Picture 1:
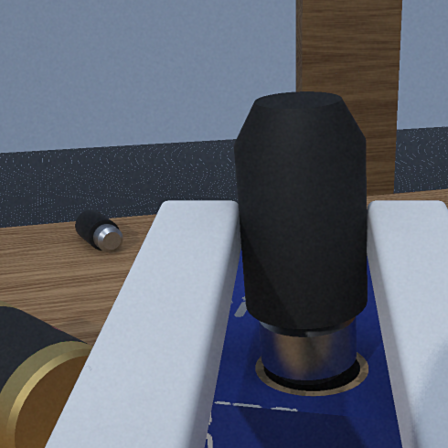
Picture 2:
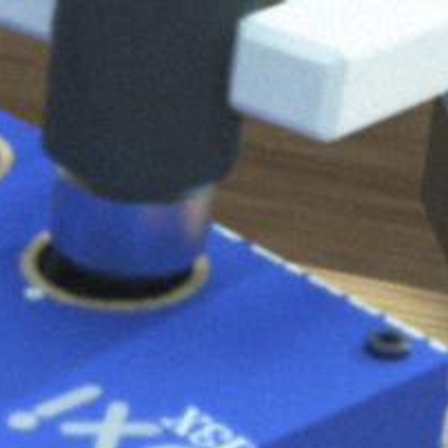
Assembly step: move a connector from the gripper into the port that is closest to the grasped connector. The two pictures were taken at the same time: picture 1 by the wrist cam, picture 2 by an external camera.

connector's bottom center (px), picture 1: (309, 366)
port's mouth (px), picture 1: (312, 366)
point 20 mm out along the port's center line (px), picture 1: (312, 268)
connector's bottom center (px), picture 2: (123, 258)
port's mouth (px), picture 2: (114, 264)
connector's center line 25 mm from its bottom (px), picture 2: (151, 55)
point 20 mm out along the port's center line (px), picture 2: (123, 103)
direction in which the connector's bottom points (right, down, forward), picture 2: [-0.05, 0.82, 0.57]
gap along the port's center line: 0.5 mm
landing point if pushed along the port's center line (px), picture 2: (123, 262)
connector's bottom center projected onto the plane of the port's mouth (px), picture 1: (309, 369)

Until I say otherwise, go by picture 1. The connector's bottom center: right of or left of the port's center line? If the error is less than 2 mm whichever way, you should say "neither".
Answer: neither

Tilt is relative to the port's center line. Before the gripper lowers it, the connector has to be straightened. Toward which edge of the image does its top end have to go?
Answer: Right

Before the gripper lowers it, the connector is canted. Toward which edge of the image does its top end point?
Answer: Left

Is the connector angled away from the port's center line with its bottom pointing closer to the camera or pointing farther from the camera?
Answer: farther

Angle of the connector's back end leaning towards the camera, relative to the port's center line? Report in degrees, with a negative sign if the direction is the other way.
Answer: 3

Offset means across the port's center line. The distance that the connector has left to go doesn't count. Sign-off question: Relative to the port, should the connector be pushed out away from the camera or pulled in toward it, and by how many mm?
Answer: Out away from the camera, 1.1 mm
